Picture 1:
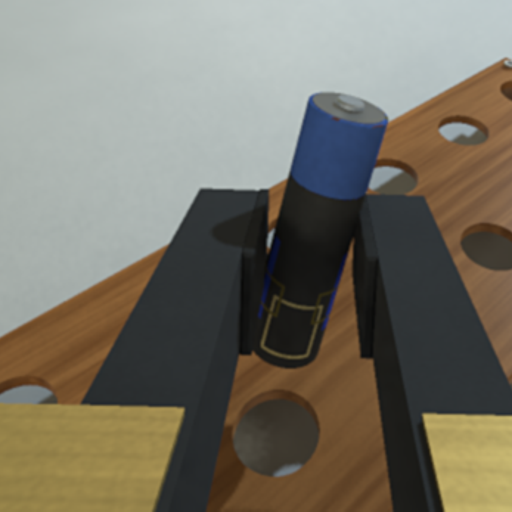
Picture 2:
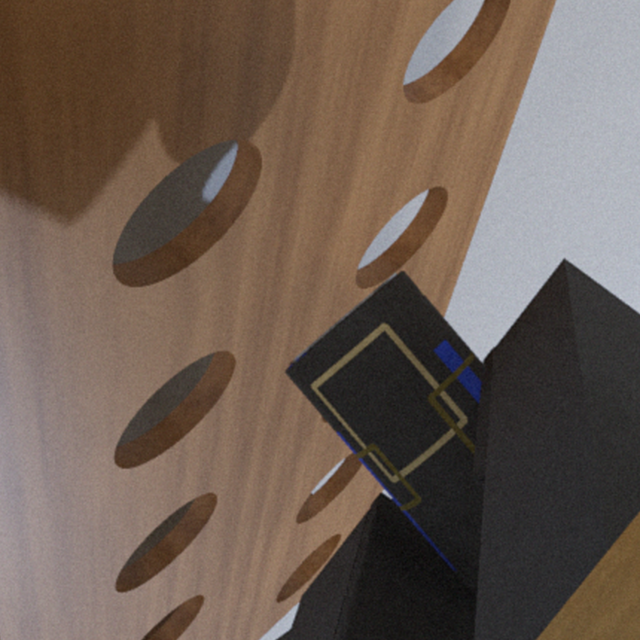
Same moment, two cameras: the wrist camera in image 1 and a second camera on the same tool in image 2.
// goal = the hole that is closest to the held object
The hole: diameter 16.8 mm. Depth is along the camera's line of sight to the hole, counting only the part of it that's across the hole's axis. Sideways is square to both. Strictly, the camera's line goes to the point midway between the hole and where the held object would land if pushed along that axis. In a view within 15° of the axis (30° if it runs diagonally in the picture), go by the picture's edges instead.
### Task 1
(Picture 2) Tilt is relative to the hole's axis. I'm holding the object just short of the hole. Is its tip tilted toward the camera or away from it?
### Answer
Toward the camera.
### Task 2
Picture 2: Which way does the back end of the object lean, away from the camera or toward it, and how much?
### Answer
Away from the camera, 17 degrees.
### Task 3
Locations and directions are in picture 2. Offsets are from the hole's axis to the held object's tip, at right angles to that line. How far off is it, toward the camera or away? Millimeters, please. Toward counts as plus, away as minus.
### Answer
-8.7 mm
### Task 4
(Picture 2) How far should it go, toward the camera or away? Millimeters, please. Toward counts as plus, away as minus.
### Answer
+8.7 mm
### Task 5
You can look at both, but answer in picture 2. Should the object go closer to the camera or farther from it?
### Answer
Closer
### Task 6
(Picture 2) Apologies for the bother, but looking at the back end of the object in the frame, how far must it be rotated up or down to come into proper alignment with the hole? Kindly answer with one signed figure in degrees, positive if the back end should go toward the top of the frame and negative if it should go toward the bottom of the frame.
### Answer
+7°
